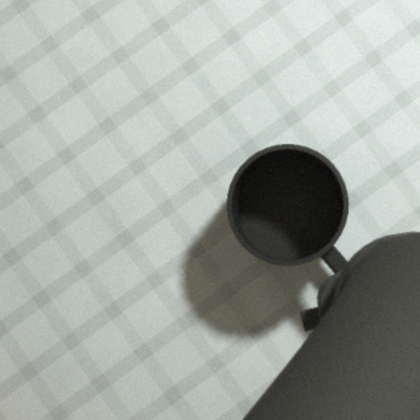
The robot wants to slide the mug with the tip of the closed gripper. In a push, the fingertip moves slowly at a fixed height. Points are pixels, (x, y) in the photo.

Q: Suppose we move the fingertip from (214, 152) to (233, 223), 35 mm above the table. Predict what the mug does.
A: It slides, and turns counterclockwise by about 35° (seen from above).
